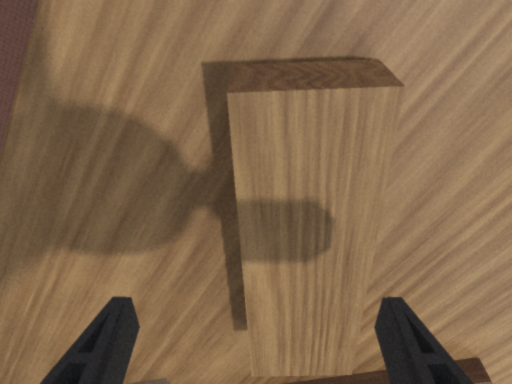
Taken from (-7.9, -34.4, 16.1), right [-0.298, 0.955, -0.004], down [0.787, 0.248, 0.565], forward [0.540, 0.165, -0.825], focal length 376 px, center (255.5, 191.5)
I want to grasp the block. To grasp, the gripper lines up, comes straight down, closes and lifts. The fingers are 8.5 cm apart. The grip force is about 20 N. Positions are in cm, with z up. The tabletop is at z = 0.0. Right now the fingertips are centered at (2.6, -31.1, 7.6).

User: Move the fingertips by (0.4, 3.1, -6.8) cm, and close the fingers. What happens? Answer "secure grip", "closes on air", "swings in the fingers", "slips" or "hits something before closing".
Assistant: secure grip
